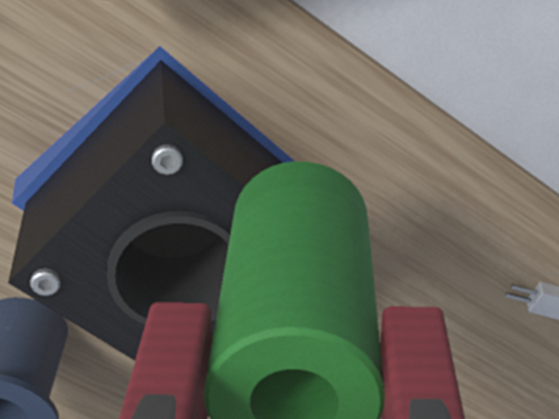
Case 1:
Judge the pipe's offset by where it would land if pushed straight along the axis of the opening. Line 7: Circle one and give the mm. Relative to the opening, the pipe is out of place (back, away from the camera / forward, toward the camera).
Forward, toward the camera, 16.4 mm
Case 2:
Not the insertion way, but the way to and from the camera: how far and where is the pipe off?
16.4 mm too close to the camera
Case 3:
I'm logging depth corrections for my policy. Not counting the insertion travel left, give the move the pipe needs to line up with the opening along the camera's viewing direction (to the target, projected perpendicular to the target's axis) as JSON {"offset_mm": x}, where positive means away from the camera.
{"offset_mm": 16.4}
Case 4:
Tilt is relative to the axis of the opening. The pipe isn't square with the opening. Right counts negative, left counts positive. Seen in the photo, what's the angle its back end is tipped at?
10°
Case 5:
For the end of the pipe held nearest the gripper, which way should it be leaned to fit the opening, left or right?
right
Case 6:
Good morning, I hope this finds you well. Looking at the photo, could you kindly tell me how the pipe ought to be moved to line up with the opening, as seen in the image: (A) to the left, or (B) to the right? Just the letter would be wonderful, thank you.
A
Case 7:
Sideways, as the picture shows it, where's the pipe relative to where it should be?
Too far right
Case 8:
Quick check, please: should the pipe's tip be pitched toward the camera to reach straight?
Yes
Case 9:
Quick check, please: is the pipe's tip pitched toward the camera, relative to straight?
No
